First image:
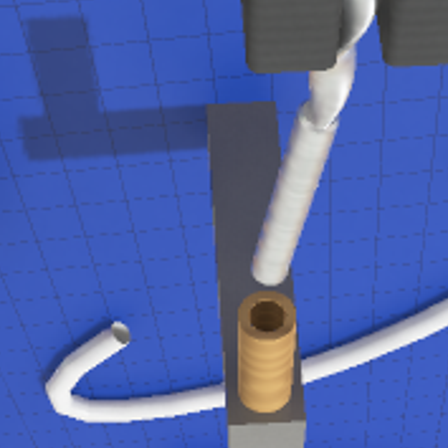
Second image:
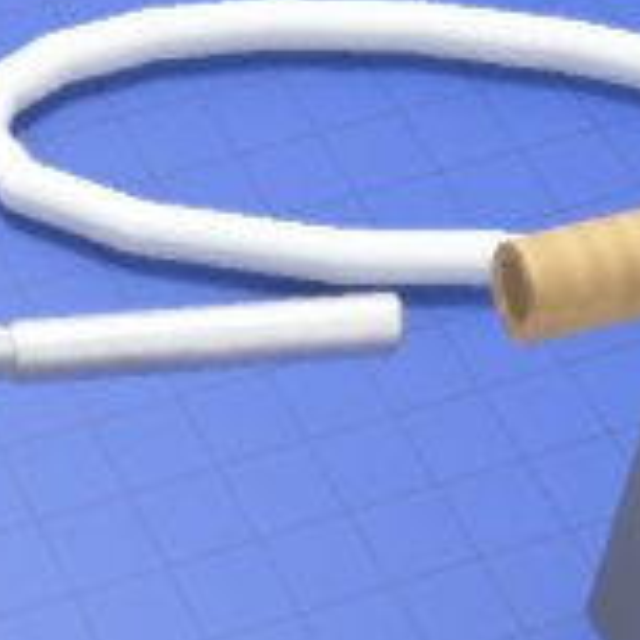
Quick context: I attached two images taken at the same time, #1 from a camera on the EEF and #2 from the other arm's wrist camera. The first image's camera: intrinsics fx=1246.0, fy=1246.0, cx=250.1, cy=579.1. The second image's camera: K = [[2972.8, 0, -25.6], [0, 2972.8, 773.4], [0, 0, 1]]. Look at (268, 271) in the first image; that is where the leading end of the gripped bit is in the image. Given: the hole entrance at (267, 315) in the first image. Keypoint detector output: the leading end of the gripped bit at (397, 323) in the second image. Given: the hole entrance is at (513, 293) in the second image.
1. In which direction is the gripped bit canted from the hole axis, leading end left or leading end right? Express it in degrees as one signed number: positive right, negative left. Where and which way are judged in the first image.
-10

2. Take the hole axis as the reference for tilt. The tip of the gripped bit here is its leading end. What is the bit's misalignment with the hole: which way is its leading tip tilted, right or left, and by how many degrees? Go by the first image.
Left, 10 degrees
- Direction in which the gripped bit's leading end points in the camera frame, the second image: [0.99, -0.09, 0.10]

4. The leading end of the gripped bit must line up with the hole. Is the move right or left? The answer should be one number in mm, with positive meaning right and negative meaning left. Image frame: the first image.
0.1
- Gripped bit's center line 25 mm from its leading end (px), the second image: (89, 347)
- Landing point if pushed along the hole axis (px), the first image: (266, 312)
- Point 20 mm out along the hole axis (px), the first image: (270, 229)
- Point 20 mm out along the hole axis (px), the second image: (281, 345)
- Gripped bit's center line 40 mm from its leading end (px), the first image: (337, 58)
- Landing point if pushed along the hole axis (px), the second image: (512, 297)

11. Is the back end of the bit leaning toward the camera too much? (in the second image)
No

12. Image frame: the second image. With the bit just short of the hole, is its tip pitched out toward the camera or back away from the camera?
Out toward the camera

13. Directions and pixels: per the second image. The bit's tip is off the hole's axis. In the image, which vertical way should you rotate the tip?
Up

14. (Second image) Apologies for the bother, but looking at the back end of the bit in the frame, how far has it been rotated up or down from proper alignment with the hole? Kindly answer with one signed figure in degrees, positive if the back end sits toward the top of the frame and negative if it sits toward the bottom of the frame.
+8°
